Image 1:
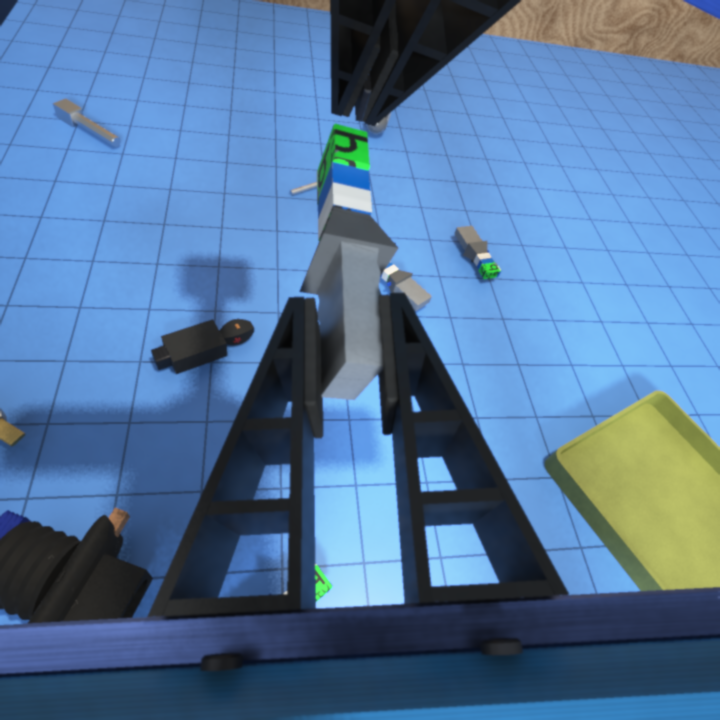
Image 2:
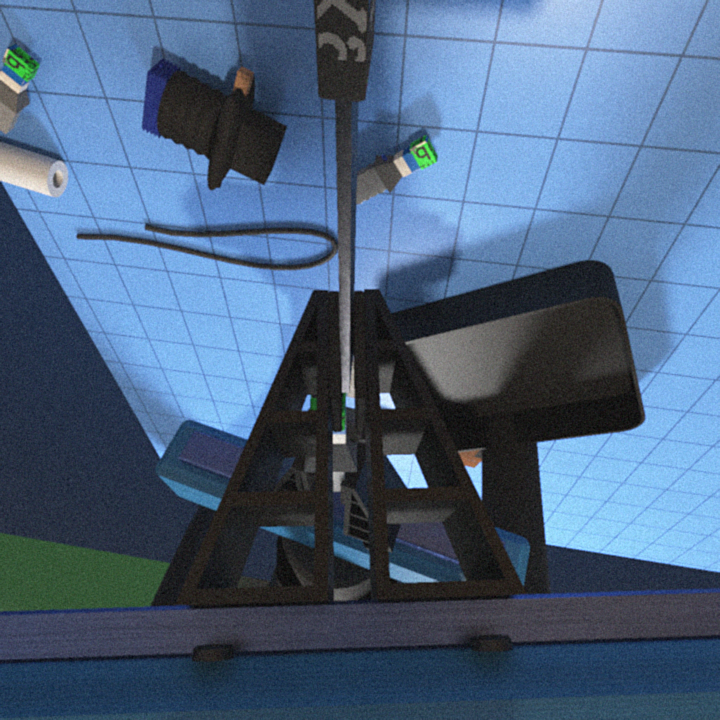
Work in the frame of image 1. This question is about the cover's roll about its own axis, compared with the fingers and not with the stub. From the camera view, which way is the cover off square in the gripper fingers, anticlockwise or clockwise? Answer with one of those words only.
clockwise
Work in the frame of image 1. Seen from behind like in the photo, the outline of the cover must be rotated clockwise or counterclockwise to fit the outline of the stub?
counterclockwise
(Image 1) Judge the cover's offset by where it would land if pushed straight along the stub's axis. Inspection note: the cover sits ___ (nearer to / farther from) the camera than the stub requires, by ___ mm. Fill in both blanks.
Farther from, 2.4 mm
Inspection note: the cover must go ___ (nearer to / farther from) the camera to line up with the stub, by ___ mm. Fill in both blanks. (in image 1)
Nearer to, 2.4 mm
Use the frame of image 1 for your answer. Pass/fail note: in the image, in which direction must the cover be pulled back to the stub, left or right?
Right
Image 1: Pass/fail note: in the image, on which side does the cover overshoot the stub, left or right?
Left
